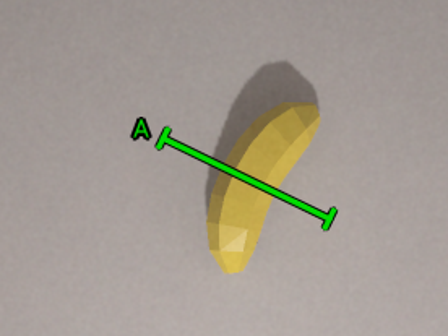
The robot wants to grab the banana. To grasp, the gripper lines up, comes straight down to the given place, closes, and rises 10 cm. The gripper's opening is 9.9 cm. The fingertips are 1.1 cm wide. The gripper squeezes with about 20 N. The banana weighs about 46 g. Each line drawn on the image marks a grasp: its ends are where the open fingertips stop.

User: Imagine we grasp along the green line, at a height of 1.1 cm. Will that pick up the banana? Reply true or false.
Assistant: true
